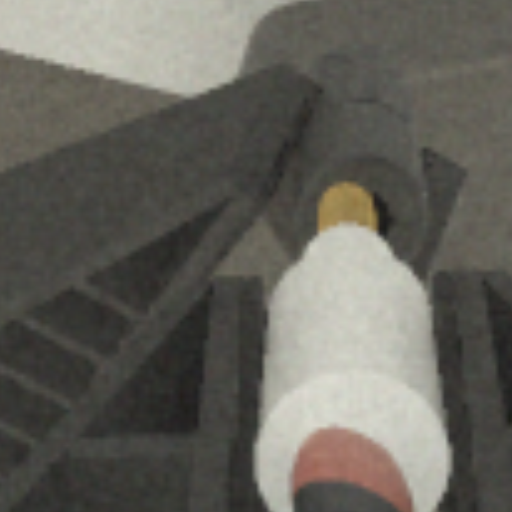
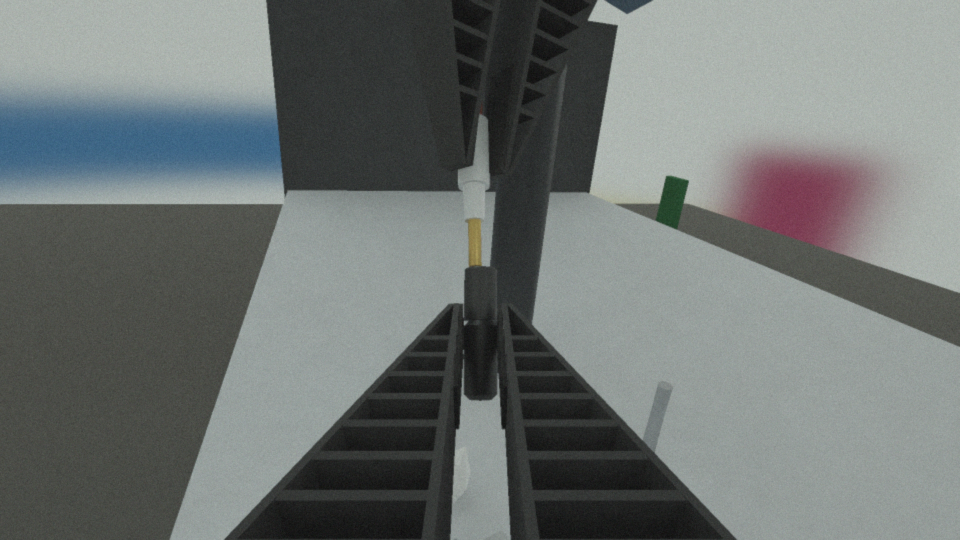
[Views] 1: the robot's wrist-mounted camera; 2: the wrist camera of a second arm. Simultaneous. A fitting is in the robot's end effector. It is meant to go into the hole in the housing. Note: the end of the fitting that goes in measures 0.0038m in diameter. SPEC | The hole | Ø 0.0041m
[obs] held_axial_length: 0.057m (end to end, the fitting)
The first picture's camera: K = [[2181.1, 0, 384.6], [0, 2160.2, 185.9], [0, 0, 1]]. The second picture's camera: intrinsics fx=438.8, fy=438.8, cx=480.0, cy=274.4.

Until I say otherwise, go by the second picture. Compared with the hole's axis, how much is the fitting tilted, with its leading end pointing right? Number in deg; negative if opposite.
1.1
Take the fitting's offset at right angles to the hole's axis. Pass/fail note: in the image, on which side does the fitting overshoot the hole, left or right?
Left
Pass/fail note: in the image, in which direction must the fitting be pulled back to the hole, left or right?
Right
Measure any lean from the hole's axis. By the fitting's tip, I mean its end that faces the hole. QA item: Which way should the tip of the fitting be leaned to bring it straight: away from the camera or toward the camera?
The tip should be leaned 1.6° away from the camera.
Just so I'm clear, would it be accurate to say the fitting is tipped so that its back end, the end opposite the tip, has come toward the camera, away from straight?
No
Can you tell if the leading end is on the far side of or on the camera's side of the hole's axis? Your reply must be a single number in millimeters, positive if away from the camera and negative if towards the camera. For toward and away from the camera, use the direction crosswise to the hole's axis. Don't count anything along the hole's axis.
0.4
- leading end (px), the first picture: [346, 208]
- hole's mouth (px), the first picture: [362, 220]
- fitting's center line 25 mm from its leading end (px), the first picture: [349, 322]
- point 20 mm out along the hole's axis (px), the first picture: [367, 319]
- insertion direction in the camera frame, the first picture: [-0.02, -0.29, 0.96]
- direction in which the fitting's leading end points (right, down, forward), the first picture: [-0.02, -0.26, 0.97]
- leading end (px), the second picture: [475, 266]
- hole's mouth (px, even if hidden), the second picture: [480, 268]
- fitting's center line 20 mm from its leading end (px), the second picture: [474, 202]
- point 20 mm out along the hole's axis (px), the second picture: [480, 203]
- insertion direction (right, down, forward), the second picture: [0.00, 0.98, -0.18]
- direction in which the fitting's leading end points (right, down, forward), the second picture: [0.02, 0.98, -0.21]
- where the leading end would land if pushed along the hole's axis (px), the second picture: [475, 269]
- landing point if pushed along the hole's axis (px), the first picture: [346, 205]
